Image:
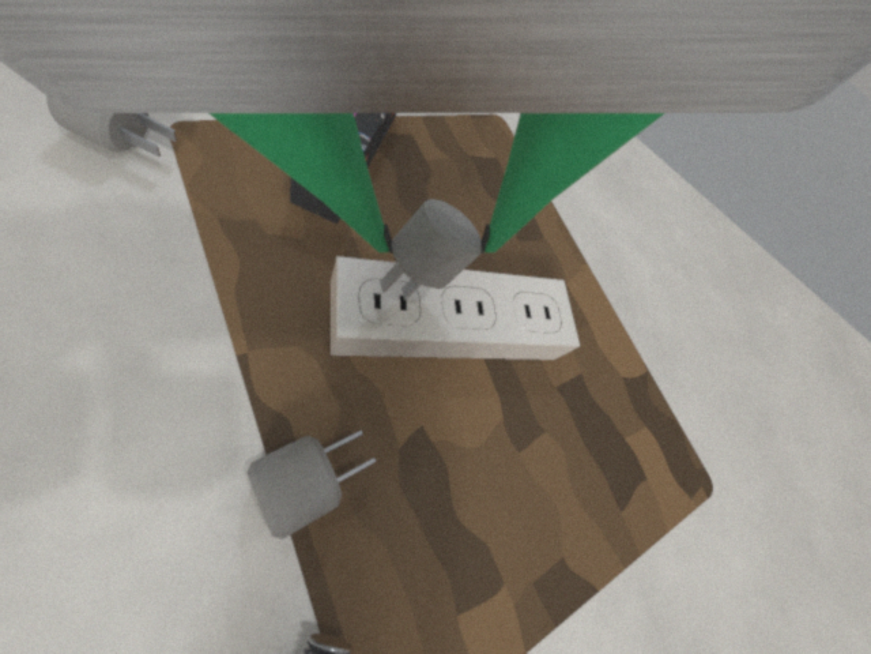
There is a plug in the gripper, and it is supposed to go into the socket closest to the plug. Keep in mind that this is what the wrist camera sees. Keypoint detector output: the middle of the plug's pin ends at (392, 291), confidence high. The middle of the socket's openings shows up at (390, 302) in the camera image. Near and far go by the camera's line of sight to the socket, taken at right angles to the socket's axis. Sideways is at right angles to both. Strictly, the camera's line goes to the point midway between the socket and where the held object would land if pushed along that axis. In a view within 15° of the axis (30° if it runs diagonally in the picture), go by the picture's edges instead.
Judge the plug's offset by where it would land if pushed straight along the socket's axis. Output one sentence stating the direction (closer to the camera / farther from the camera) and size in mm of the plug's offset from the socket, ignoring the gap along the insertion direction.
The plug is 1.4 mm farther from the camera.

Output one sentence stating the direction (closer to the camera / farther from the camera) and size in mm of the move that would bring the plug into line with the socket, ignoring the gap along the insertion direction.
Move it 1.4 mm closer to the camera.

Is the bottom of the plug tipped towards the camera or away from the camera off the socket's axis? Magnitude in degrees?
Towards, 25 degrees

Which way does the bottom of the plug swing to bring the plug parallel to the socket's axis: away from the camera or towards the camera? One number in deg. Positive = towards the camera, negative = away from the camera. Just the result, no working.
-25
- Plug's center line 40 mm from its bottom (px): (449, 232)
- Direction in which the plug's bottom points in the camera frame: [-0.64, 0.56, 0.52]
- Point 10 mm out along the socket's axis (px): (395, 292)
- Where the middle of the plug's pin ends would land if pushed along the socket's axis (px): (389, 298)
